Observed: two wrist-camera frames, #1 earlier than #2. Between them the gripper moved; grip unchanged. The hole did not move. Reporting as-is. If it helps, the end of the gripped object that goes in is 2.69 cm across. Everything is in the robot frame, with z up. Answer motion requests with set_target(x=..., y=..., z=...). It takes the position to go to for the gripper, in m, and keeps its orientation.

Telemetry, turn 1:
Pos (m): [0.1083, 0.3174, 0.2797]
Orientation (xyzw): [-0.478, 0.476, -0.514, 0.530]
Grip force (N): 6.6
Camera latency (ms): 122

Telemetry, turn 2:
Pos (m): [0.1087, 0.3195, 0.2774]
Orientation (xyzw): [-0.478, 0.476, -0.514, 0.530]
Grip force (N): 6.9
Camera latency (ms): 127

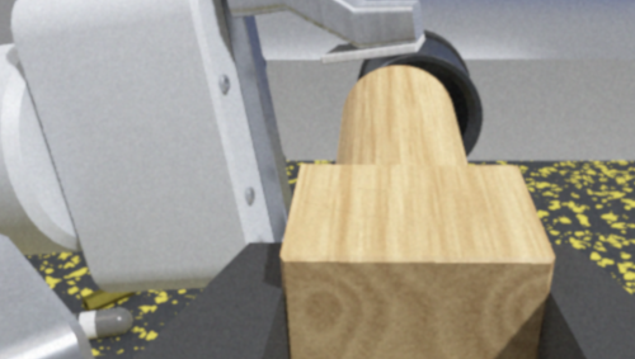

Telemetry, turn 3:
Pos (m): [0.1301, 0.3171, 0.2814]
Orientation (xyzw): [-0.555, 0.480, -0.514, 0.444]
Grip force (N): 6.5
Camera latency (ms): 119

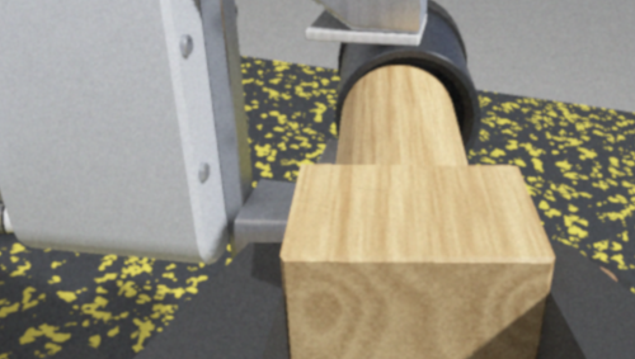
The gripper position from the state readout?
[0.1301, 0.3171, 0.2814]

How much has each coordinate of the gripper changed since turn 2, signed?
[0.0214, -0.0024, 0.0040]
